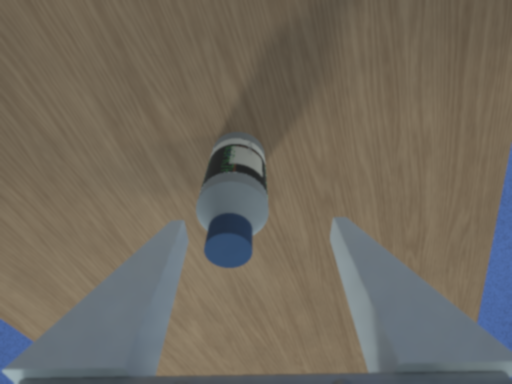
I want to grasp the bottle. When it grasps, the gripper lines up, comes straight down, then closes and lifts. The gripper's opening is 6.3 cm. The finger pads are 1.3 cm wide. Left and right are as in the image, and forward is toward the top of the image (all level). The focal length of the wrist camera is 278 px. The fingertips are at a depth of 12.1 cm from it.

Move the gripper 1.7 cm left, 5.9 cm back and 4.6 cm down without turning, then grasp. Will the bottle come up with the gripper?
No.
